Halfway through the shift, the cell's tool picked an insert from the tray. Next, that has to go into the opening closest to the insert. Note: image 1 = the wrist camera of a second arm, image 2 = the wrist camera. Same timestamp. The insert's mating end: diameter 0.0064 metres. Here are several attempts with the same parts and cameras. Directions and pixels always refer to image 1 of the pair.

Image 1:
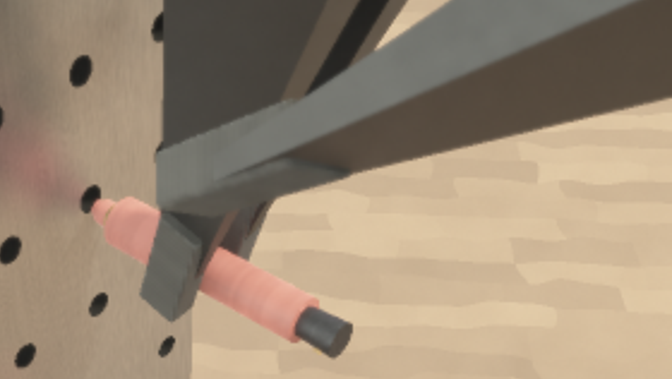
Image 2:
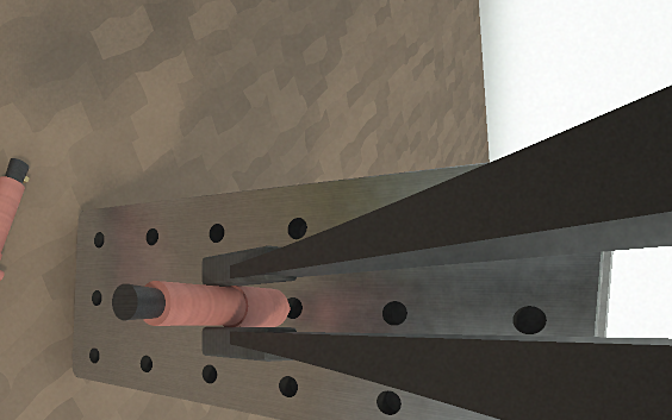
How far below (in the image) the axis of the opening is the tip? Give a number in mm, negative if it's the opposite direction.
1.1
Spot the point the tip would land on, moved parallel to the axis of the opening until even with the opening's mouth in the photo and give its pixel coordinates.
(91, 205)

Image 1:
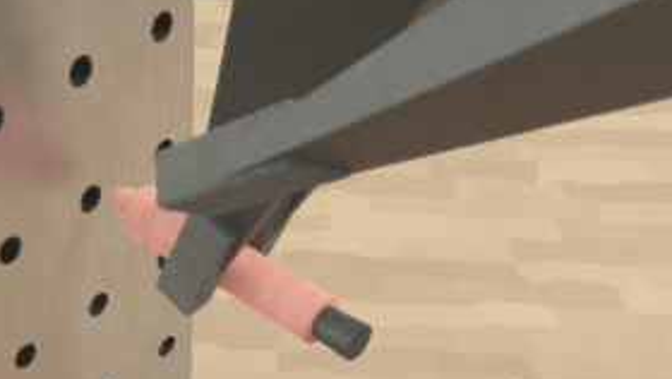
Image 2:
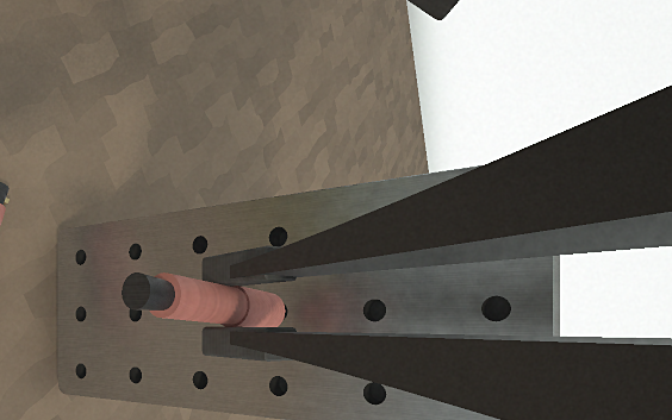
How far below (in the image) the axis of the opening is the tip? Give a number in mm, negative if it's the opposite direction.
-3.6
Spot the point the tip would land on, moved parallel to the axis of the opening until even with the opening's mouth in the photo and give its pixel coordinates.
(91, 182)

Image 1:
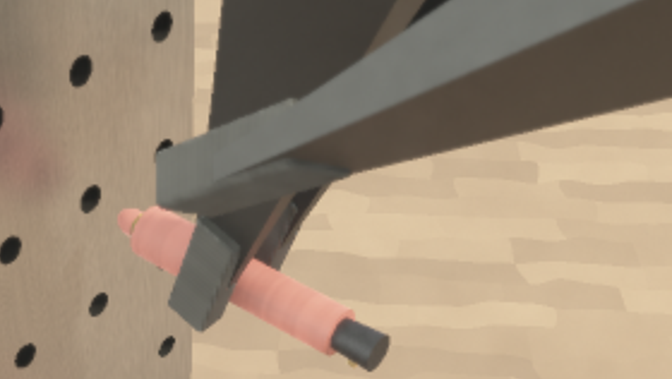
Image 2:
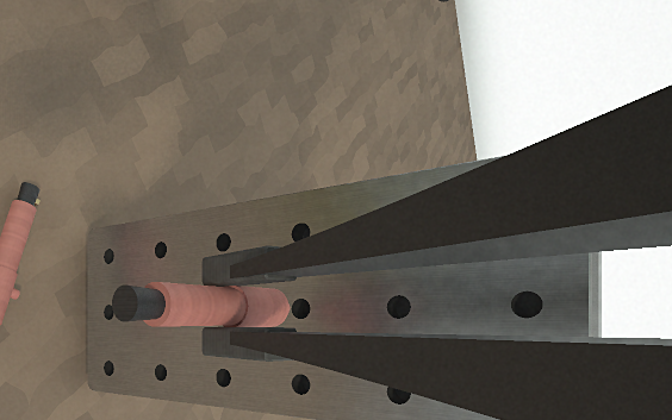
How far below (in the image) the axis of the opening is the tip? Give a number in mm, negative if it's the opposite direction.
0.1
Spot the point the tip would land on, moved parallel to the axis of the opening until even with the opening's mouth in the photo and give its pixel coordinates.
(90, 199)

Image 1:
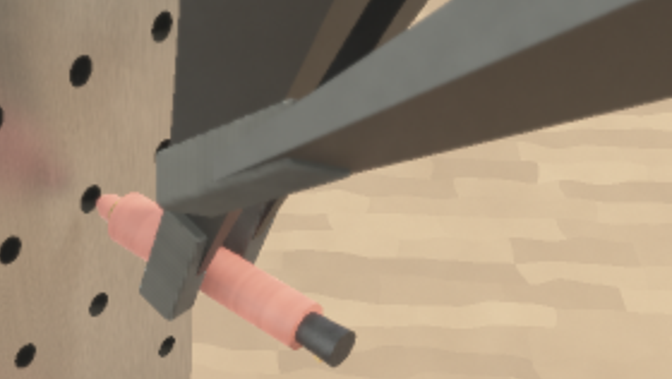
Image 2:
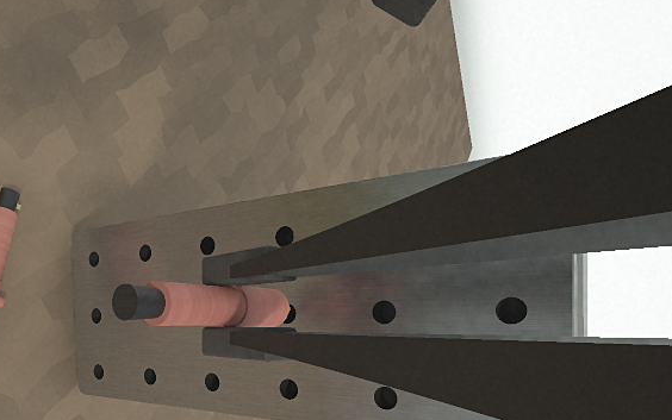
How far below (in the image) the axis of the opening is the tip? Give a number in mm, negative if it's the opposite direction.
-0.6
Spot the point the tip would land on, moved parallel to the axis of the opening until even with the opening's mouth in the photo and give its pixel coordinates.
(84, 192)

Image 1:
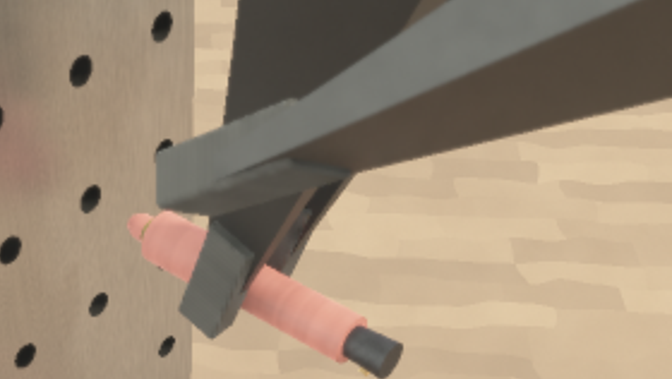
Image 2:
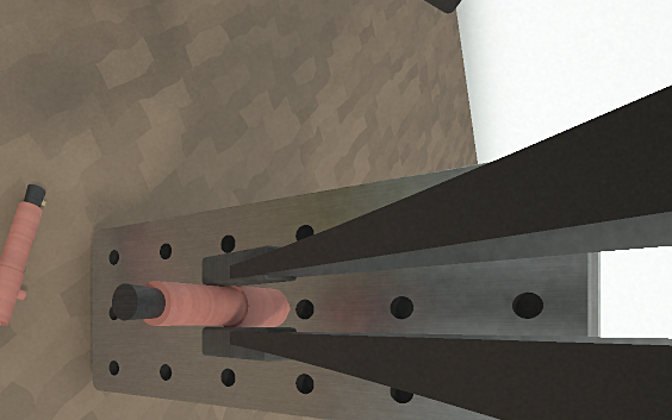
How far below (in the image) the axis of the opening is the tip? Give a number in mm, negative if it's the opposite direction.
0.0
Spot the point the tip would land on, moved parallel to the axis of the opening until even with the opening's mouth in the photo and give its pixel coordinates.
(90, 199)
